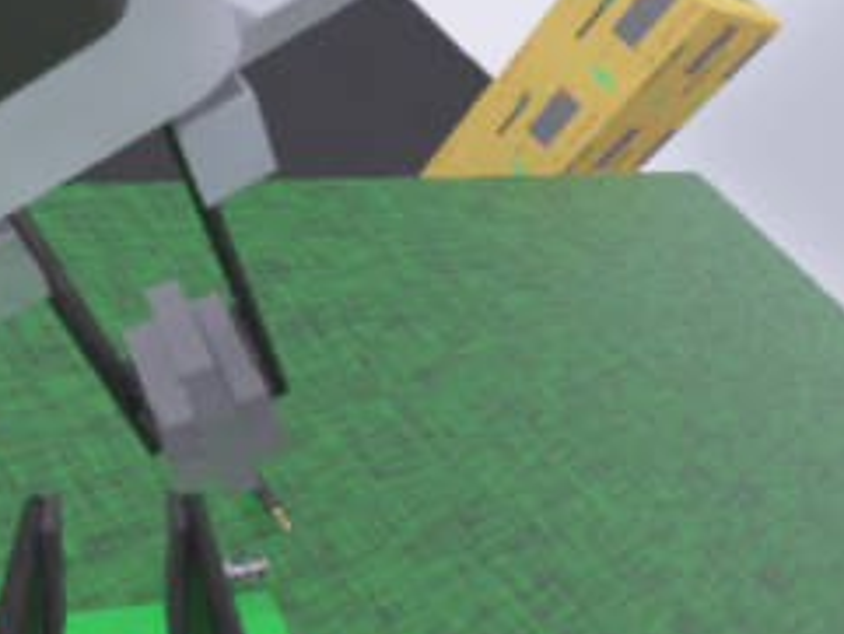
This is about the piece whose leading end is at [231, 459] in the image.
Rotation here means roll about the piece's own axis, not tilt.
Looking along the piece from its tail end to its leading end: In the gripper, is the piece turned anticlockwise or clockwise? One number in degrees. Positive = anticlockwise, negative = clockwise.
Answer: 6
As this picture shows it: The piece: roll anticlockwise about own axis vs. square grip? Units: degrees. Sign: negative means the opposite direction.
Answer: -6
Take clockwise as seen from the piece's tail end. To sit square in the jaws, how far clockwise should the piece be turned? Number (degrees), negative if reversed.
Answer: 6
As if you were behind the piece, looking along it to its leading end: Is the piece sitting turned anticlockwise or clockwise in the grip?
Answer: anticlockwise
